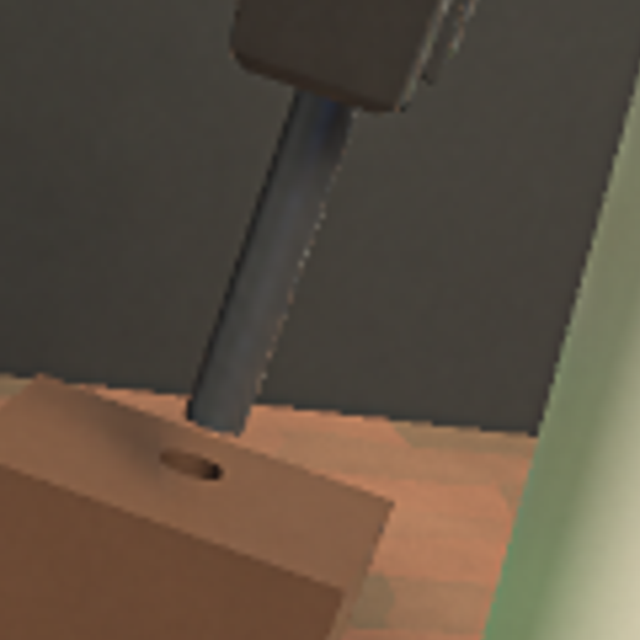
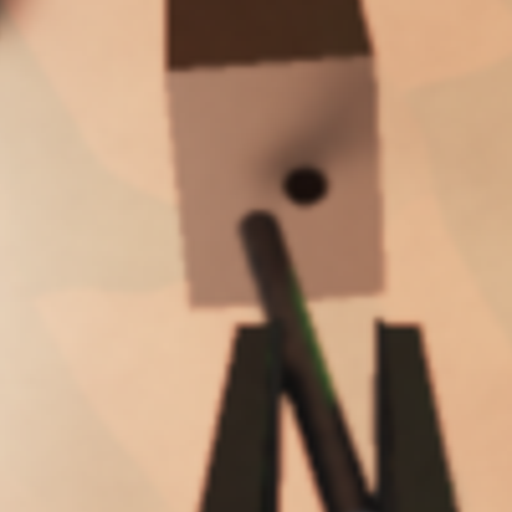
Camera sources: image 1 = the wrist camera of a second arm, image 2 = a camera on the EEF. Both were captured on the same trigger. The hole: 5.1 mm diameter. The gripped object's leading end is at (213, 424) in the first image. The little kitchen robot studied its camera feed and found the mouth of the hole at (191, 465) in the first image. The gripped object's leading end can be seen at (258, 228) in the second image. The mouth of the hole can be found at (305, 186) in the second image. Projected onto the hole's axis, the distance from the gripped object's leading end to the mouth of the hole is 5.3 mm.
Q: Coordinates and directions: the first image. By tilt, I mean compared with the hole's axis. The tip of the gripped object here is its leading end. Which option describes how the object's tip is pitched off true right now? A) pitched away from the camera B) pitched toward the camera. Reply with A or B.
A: B
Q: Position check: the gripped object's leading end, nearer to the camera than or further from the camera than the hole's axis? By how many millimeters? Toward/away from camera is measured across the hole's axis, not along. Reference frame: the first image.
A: Nearer, 5.5 mm
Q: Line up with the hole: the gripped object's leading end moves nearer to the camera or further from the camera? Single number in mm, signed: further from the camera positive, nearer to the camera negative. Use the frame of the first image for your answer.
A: +5.5
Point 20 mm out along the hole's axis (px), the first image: (275, 208)
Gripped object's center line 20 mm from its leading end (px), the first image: (309, 150)
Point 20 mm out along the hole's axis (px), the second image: (321, 294)
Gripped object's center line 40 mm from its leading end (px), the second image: (338, 476)
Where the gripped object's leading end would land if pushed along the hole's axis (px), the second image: (256, 201)
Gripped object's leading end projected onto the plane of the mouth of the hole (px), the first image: (191, 490)
